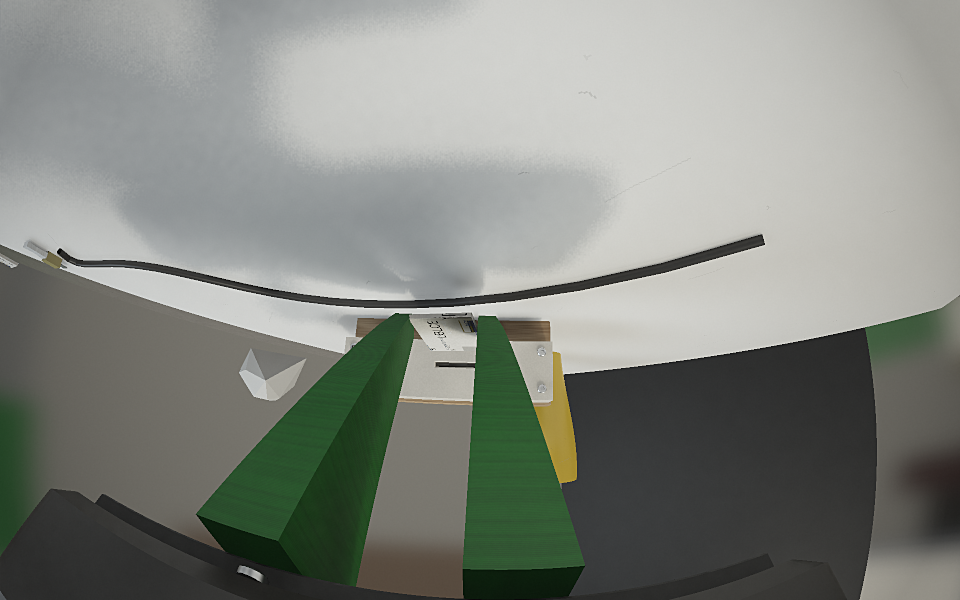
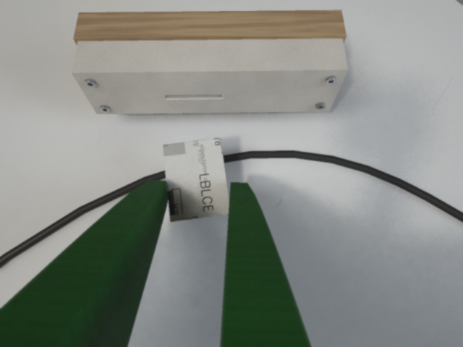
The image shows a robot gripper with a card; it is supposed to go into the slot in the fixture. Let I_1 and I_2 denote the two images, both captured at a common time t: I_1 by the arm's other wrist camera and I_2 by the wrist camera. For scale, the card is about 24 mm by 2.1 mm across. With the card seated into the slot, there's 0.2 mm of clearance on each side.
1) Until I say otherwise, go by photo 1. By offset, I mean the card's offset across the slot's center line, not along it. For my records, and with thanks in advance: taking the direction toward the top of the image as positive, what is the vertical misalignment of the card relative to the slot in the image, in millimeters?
+3.8 mm

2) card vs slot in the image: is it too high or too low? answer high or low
high

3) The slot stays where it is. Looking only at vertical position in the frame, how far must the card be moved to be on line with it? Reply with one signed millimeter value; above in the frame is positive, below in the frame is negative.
-3.8 mm

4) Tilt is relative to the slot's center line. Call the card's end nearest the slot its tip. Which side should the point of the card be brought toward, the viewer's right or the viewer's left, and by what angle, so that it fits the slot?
The viewer's left, 7°

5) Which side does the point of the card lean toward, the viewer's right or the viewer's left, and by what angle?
The viewer's right, 7°

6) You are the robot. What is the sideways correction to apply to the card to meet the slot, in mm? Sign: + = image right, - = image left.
-1.0 mm

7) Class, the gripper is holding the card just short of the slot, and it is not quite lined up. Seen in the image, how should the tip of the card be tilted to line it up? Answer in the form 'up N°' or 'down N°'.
up 10°

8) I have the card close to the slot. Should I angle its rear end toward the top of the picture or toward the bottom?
Bottom
